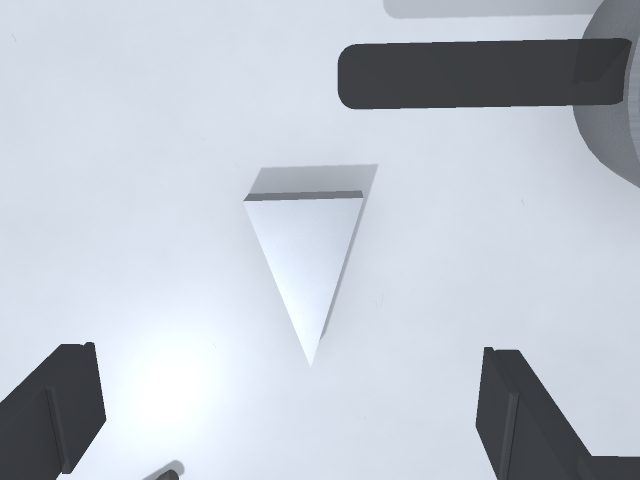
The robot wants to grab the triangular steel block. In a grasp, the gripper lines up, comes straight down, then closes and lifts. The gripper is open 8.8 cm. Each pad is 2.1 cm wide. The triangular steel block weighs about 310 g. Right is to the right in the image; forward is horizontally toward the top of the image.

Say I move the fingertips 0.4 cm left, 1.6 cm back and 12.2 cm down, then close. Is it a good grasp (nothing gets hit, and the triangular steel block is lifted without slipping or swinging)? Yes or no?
No

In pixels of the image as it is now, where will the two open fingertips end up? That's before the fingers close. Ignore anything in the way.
(211, 264) and (396, 265)

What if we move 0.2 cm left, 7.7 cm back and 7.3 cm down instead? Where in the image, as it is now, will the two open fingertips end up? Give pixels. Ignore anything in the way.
(198, 439) and (407, 443)

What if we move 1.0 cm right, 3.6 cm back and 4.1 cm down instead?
(198, 405) and (463, 409)

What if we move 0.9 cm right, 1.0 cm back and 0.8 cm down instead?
(156, 400) and (504, 405)

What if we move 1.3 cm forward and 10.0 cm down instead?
(203, 217) and (414, 218)
